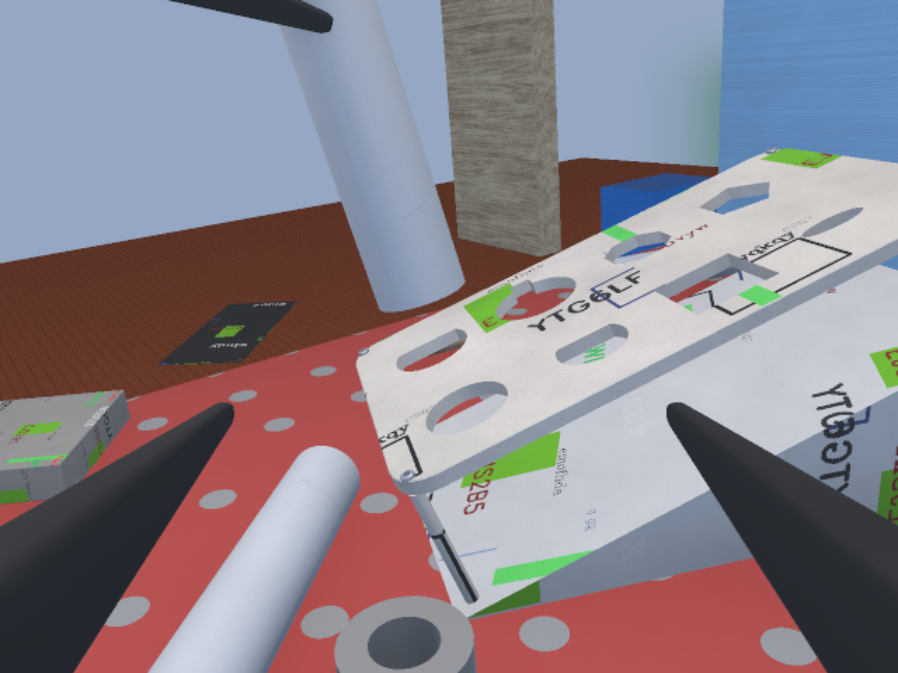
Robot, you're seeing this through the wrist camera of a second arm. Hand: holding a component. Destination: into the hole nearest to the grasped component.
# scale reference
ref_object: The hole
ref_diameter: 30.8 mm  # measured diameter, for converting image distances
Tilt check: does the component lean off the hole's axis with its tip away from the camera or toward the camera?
toward

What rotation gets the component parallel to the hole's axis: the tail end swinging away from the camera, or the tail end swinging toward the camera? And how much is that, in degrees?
4.6 degrees toward

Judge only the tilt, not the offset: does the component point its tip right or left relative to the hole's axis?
left

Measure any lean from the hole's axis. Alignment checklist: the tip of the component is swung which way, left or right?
left

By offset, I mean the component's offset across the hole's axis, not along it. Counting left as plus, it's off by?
-2.8 mm

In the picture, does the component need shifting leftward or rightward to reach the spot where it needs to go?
It needs shifting leftward.

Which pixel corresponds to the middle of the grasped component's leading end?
[422, 294]

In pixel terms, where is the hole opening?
[466, 406]

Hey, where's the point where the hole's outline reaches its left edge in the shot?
[426, 426]

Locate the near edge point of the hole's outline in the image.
[475, 426]

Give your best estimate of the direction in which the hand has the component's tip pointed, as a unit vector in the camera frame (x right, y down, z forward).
[0.30, 0.91, 0.28]

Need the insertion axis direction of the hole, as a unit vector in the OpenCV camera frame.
[0.39, 0.85, 0.36]

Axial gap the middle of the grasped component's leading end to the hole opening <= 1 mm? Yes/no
no

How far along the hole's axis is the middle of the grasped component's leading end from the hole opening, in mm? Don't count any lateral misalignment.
44.4 mm

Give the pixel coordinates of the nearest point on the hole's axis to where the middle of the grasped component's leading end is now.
[414, 296]

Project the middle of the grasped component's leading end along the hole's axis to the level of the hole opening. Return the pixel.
[473, 404]

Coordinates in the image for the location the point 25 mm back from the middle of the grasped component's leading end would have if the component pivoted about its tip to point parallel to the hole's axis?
[389, 225]
